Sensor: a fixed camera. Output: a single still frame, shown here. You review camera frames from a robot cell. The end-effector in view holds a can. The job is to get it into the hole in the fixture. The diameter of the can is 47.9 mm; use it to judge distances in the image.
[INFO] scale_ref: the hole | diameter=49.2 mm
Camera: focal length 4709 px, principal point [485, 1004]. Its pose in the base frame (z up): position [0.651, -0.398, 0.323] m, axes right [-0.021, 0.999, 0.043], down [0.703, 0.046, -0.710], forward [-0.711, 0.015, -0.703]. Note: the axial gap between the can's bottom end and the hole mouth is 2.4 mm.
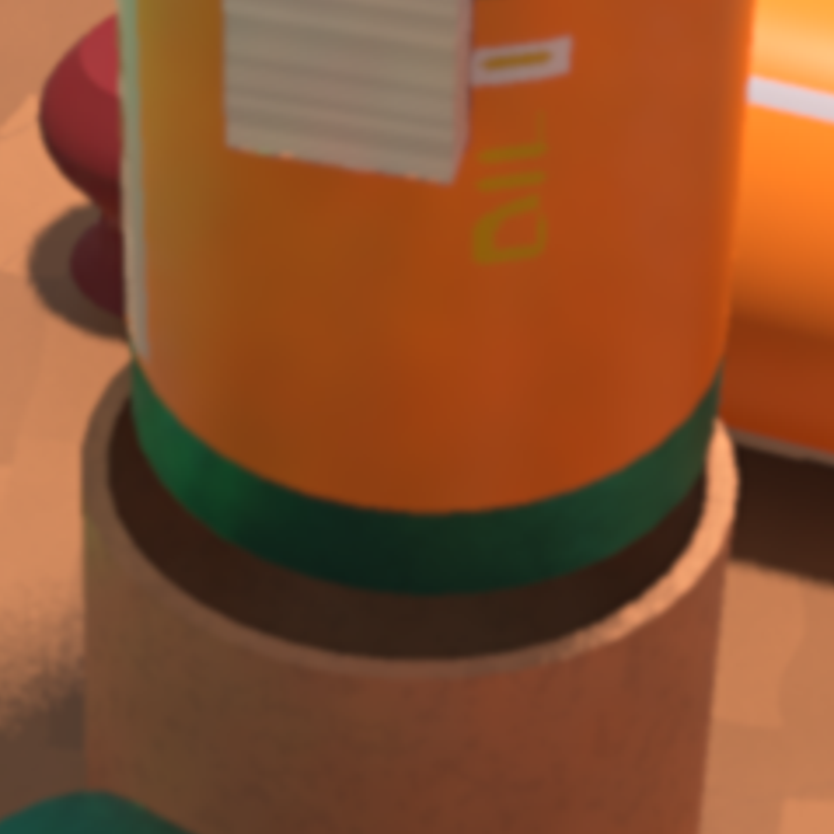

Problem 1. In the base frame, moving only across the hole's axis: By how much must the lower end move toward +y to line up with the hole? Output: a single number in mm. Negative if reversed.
-1

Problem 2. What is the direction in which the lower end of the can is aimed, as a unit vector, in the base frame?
[-0.09, 0.01, -1.00]

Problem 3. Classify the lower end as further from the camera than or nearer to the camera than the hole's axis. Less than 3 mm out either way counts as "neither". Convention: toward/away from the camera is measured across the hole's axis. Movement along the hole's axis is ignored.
further

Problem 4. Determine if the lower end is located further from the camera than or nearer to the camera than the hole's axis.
further

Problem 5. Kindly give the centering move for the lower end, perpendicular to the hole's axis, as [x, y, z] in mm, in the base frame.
[4.8, -1.2, 0.0]

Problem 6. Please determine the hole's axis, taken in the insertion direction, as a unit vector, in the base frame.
[0.00, 0.00, -1.00]

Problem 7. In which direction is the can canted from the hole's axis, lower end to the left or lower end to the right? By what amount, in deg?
1° right

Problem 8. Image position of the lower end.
[425, 406]

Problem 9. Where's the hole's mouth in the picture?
[408, 464]

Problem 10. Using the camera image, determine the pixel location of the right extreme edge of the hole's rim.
[709, 477]

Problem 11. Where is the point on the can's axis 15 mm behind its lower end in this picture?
[429, 265]

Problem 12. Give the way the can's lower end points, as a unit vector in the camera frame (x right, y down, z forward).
[-0.03, 0.65, 0.76]

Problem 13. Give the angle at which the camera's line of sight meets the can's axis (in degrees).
47

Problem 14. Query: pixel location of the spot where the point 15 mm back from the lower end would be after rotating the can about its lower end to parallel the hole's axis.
[432, 255]

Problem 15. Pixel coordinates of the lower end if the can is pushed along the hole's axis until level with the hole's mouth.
[424, 429]

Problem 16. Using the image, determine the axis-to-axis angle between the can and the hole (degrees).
5
